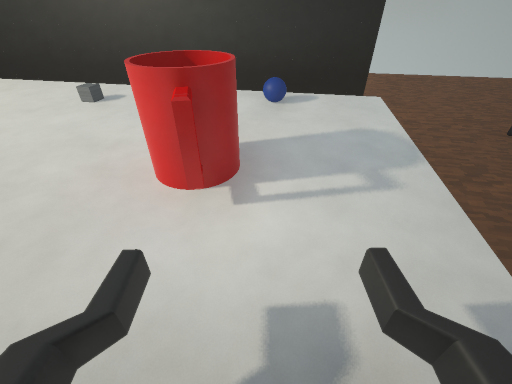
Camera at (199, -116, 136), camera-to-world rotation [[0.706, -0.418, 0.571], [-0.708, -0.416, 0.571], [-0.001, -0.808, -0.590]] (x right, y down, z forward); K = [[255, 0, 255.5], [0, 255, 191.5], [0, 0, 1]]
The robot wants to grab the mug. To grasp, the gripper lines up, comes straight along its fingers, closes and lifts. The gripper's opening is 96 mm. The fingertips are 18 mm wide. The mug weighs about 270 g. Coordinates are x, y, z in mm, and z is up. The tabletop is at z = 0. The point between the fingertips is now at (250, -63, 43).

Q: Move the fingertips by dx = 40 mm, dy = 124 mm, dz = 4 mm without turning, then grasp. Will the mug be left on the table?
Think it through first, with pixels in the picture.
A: Open fingertips: (121, 142) and (240, 141)
Their height above the table: 47 mm
Way in: clear.
The fingers overlap it by 28 mm from their tips.
Width at the pads: 12 mm
Once gripped, the pads press on it head-on.
Weight: about 270 g
Center of mass: (192, 128)
The pads can hold that.
Answer: No

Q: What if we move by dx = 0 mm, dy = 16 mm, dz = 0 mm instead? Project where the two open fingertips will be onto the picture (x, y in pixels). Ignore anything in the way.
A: (131, 243) and (330, 242)

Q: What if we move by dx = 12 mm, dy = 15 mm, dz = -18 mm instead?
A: (164, 255) and (339, 254)
